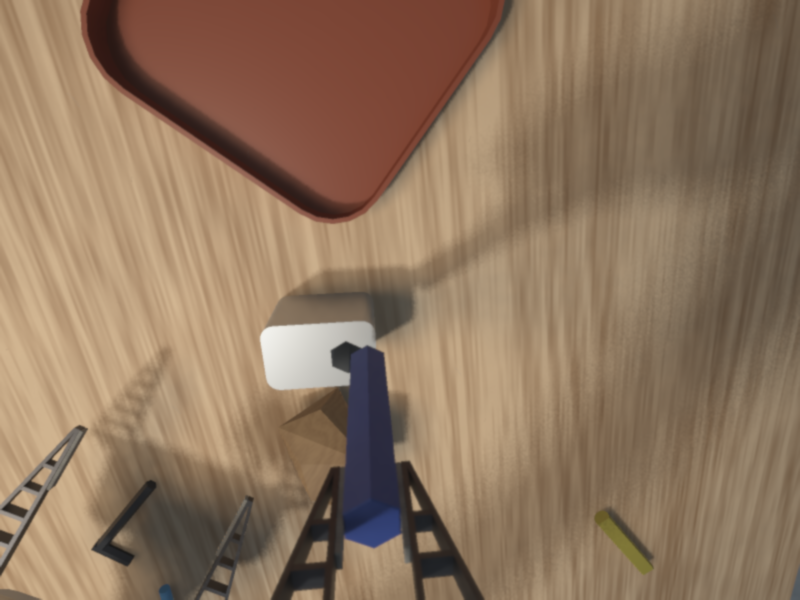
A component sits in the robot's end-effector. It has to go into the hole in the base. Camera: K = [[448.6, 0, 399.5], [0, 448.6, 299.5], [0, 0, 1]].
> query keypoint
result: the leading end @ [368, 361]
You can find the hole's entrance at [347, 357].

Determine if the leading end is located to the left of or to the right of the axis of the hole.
Right
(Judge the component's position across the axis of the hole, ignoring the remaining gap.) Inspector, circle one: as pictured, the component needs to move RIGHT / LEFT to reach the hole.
Left
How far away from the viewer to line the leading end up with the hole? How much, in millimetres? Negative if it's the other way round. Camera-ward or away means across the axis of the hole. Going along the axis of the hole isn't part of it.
7.7
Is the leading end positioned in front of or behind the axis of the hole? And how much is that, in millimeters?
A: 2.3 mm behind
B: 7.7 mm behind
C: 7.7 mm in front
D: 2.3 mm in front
C
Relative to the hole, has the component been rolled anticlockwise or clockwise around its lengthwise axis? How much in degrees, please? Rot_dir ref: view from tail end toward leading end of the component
0 degrees
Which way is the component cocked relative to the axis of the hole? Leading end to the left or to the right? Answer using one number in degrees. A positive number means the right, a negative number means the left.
0
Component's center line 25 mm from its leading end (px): [368, 388]
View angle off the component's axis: 27 degrees
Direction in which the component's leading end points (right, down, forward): [-0.08, -0.34, 0.94]
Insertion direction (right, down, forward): [-0.08, -0.34, 0.94]
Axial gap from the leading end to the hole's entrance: 19.5 mm
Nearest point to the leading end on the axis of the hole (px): [345, 375]
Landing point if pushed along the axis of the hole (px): [367, 344]
